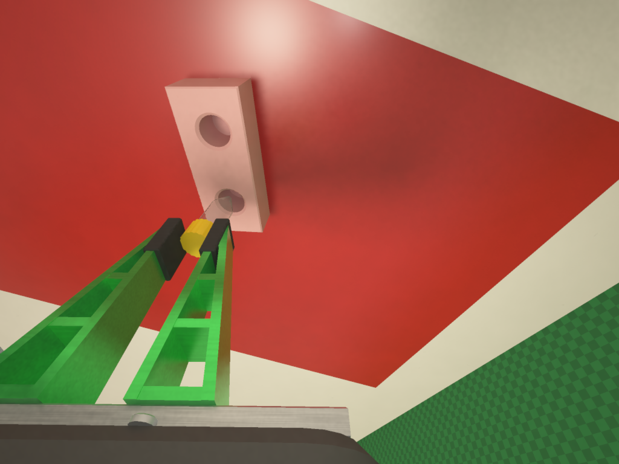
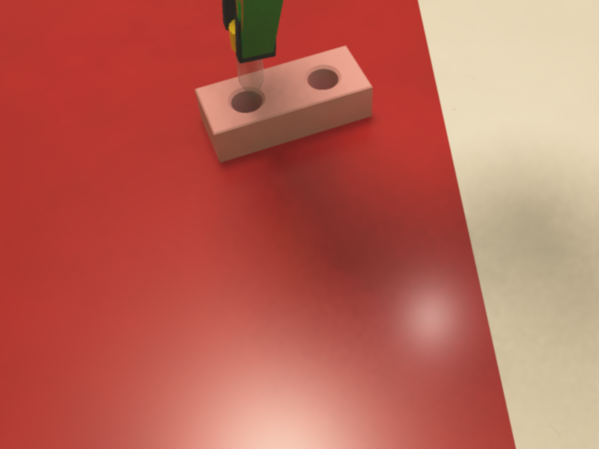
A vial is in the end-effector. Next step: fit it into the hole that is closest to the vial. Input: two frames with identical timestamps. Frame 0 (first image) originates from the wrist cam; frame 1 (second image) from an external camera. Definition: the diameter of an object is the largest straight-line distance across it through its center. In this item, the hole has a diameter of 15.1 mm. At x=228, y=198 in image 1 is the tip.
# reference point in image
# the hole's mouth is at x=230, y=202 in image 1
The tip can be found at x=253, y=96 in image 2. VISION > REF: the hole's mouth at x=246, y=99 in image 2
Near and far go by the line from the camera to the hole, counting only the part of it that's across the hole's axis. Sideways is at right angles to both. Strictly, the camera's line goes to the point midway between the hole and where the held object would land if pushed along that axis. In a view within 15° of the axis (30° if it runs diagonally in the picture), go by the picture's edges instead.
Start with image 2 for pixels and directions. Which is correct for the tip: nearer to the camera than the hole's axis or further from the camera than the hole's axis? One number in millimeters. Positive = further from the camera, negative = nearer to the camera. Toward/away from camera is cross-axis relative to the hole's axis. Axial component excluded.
+0.6

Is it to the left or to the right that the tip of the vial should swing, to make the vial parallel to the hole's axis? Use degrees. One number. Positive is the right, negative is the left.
+1
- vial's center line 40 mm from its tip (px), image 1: x=196, y=245
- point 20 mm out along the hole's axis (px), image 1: x=217, y=224
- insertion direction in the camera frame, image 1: [0.12, -0.62, 0.77]
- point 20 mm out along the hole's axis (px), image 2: x=241, y=66
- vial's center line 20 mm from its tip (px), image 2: x=249, y=62
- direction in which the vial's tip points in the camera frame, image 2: [0.03, 0.61, 0.80]
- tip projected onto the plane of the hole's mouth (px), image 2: x=253, y=97
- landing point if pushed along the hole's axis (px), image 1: x=229, y=197
